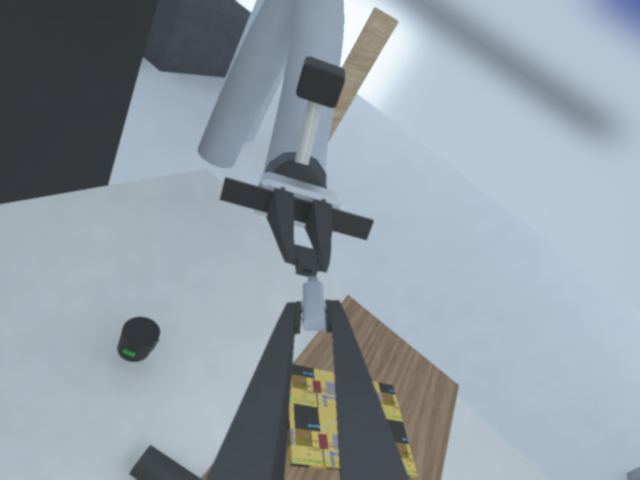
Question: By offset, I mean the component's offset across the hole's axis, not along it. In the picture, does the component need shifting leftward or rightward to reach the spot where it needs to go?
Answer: It needs shifting leftward.

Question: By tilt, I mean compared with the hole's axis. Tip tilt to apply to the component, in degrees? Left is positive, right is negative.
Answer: +3°

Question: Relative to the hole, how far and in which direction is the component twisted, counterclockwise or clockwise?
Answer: It's twisted 20° counterclockwise.
